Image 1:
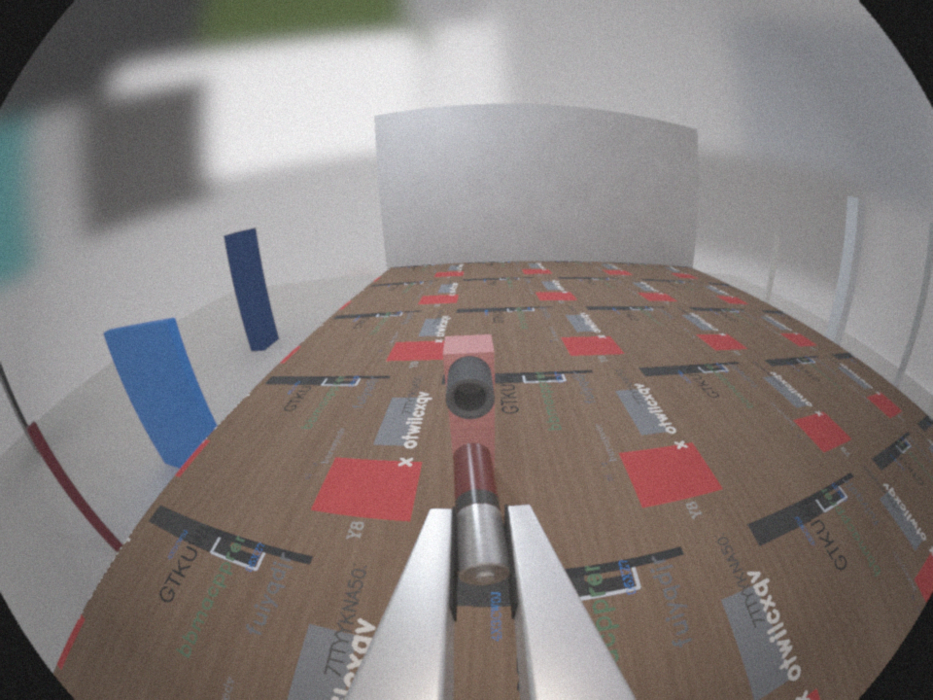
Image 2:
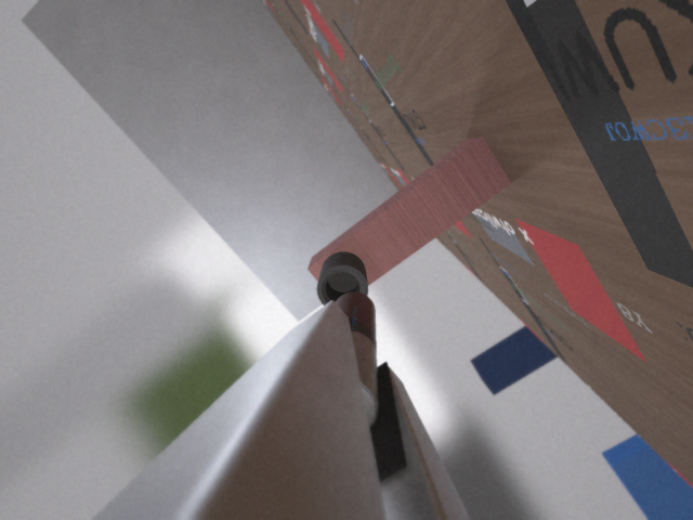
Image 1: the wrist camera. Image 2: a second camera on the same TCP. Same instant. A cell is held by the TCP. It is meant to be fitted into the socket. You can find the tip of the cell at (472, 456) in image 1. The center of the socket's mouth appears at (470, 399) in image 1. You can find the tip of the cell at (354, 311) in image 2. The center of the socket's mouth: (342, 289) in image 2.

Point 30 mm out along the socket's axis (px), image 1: (471, 445)
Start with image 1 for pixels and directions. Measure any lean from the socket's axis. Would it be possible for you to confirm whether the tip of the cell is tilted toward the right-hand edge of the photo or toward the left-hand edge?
It is tilted toward the left-hand edge.
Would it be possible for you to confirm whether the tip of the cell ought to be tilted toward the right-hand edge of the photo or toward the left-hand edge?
It ought to be tilted toward the right-hand edge.
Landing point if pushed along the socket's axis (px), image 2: (353, 281)
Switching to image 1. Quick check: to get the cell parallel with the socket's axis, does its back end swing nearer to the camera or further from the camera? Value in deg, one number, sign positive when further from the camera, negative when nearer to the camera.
2
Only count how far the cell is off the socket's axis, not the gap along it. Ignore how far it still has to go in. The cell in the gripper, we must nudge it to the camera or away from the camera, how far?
To the camera, 5.8 mm.
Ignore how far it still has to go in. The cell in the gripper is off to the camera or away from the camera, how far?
Away from the camera, 5.8 mm.
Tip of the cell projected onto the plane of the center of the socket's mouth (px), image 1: (470, 410)
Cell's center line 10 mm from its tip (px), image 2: (353, 324)
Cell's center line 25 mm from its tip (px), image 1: (477, 507)
